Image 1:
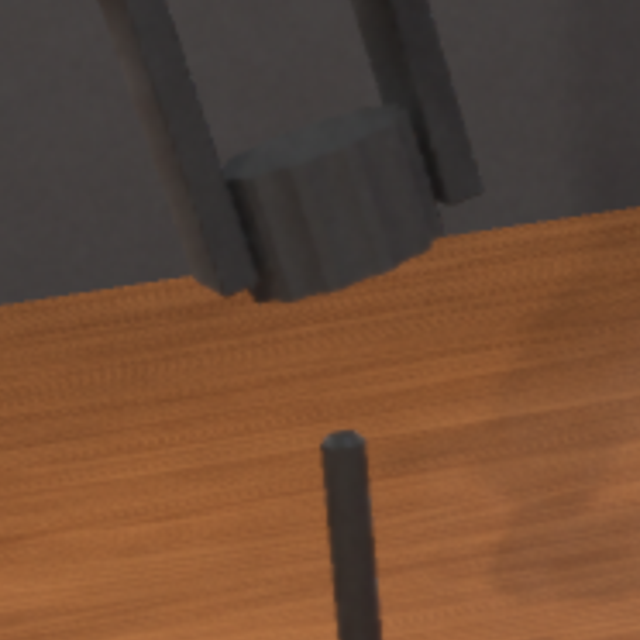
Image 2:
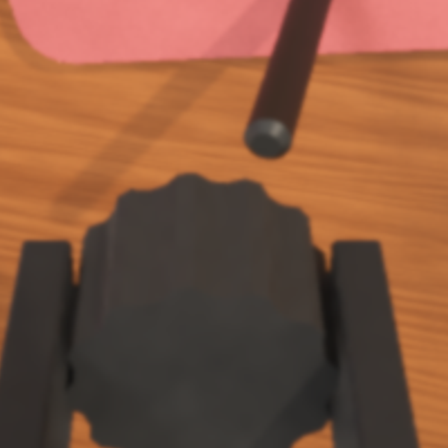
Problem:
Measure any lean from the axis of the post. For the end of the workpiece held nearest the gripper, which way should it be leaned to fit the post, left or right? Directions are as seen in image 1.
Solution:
right
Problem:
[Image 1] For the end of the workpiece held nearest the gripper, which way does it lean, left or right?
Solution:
left
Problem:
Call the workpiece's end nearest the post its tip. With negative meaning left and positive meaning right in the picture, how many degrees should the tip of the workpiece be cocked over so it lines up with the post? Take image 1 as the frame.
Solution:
-13°
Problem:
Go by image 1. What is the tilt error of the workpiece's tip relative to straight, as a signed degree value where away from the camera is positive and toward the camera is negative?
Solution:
+3°
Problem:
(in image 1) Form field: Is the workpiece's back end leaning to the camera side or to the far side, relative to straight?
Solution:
The back end leans 3° to the camera side.
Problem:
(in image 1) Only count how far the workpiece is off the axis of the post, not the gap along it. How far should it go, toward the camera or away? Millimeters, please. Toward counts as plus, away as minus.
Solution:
+2.0 mm
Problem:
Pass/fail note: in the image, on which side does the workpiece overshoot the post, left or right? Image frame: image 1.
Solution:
Right
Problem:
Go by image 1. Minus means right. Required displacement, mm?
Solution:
2.6 mm
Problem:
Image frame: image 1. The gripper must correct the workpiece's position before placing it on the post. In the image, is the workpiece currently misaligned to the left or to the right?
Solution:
To the right
